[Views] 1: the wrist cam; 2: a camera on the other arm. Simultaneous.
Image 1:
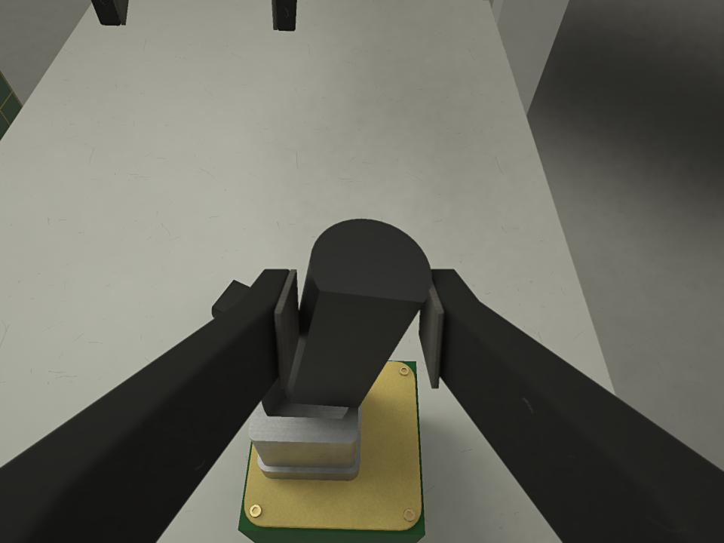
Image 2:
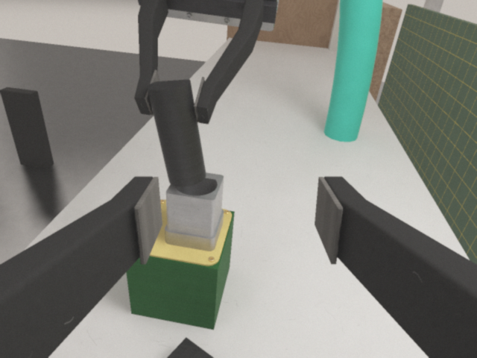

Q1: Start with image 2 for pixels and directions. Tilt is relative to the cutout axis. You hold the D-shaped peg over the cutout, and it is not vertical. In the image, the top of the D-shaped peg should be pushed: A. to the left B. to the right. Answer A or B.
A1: B
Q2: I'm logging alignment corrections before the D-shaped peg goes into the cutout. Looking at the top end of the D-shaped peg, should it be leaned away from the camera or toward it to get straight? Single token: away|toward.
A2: toward
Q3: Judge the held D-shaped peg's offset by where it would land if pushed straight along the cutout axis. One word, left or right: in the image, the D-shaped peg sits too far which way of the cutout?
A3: left
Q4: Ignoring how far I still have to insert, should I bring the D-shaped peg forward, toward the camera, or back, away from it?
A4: I should bring it forward.
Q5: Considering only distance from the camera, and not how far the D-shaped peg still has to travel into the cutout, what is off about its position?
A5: It is too far from the camera
